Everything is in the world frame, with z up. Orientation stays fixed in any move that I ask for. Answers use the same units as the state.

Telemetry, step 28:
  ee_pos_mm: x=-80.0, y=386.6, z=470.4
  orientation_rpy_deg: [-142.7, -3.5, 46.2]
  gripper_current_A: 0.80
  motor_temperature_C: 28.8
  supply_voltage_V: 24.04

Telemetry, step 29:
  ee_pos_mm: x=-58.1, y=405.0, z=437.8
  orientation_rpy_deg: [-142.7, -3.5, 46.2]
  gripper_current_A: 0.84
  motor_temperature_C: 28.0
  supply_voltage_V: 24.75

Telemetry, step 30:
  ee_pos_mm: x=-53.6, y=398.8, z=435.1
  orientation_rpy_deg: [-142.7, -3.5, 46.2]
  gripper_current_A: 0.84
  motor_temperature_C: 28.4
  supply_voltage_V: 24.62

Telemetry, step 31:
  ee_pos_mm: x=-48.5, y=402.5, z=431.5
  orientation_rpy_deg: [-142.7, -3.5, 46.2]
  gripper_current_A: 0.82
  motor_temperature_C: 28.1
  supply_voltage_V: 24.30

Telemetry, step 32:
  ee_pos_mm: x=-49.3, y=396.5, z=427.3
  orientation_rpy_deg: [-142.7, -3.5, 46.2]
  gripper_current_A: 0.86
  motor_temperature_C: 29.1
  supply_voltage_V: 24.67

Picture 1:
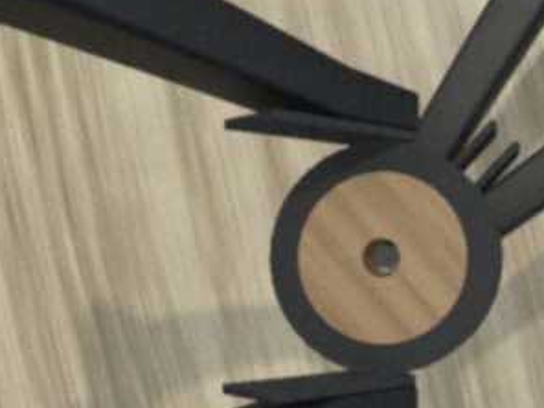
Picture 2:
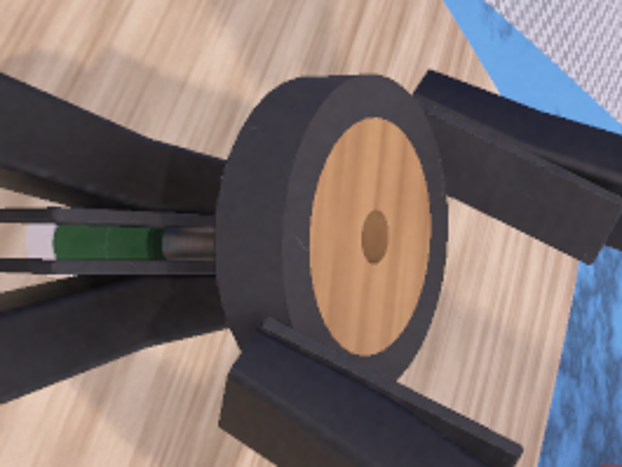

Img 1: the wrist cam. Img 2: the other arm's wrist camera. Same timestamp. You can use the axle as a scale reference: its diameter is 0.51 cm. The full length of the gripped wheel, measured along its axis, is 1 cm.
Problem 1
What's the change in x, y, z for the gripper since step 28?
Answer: x=30.7, y=9.9, z=-43.1
